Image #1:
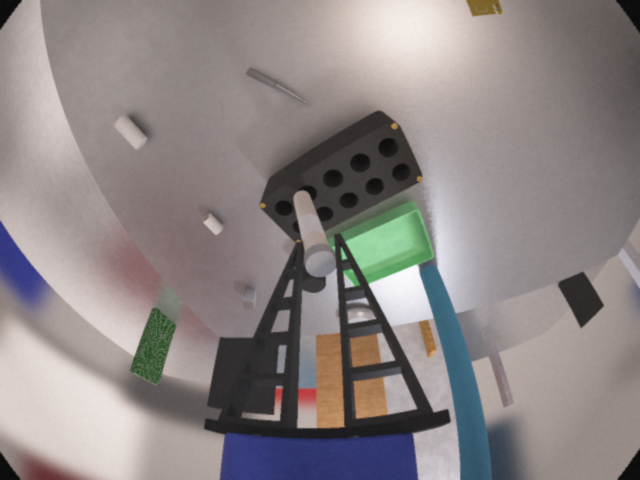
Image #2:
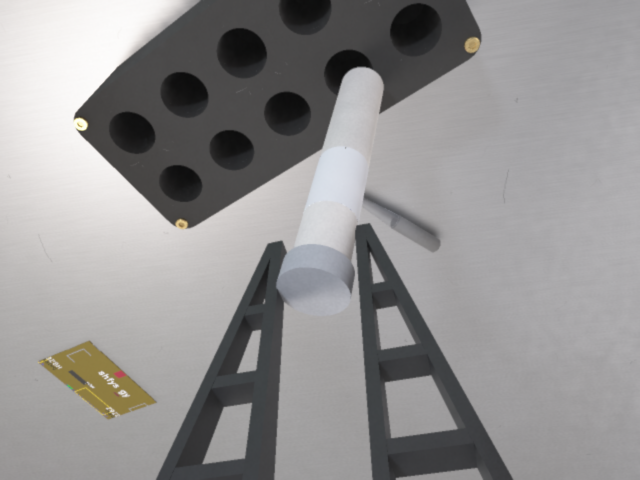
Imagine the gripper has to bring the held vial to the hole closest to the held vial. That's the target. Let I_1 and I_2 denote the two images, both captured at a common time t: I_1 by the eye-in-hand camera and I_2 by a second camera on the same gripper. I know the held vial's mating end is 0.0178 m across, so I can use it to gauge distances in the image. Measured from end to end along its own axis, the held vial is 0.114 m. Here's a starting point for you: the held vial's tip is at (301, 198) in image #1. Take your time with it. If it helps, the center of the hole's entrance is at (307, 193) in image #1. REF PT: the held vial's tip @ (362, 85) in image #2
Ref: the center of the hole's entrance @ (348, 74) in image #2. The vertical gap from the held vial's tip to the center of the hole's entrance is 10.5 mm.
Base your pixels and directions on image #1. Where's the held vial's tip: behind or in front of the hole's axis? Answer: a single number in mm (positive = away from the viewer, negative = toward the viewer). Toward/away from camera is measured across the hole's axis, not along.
-0.5
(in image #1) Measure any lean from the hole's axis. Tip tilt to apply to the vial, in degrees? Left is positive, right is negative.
-8.6°
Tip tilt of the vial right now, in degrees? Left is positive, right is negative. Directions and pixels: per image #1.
+8.6°
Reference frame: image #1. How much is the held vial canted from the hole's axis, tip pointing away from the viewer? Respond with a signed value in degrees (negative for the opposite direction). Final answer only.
10.3
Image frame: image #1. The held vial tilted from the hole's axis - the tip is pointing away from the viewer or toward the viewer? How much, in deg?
Away, 10.3°
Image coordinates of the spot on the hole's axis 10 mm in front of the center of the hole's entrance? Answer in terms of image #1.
(307, 198)
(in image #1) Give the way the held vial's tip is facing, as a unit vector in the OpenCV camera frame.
[-0.18, -0.53, 0.83]
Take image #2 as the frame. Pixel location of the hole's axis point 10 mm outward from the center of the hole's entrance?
(349, 82)
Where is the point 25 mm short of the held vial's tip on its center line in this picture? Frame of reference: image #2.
(355, 118)
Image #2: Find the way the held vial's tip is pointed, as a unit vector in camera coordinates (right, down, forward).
[0.18, -0.71, 0.68]
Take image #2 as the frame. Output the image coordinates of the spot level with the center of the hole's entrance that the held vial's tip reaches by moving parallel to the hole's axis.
(361, 76)
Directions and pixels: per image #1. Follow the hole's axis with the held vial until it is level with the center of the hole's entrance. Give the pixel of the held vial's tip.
(302, 193)
